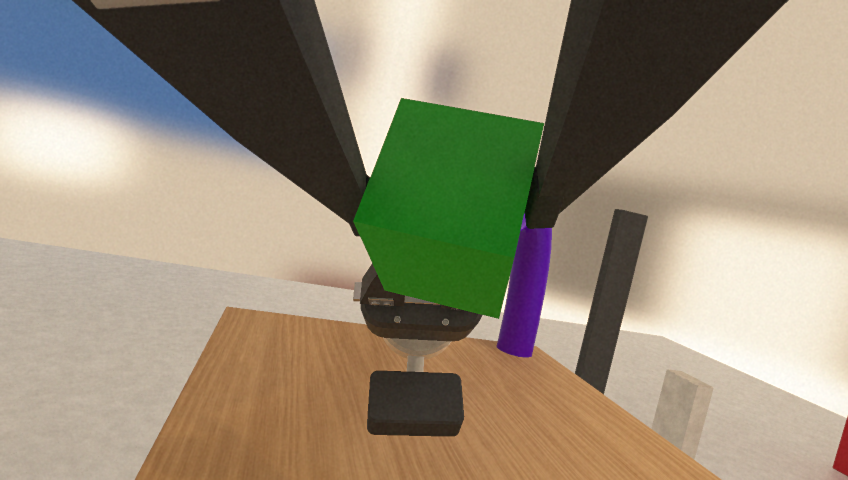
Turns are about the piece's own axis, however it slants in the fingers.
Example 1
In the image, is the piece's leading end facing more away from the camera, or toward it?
away
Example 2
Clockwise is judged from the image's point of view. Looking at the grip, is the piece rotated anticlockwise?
no
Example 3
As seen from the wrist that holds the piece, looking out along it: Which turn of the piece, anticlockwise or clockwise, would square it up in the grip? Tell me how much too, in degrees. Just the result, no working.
17 deg anticlockwise
